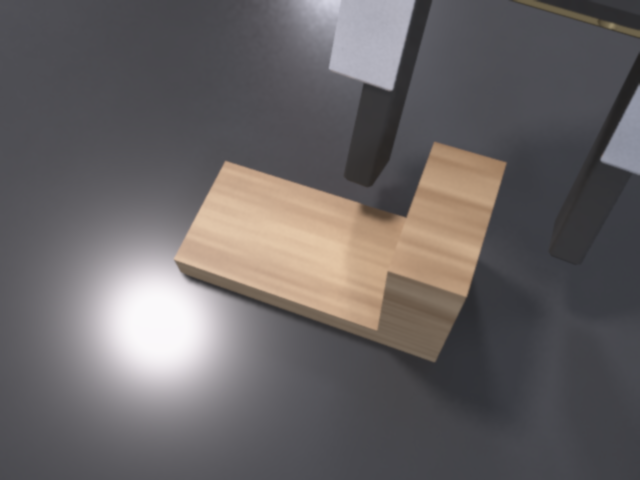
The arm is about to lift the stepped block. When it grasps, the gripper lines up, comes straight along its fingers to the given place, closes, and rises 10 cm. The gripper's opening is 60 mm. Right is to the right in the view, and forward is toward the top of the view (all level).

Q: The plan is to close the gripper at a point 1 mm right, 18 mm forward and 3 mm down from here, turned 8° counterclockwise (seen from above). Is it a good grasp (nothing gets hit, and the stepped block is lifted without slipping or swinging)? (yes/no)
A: no
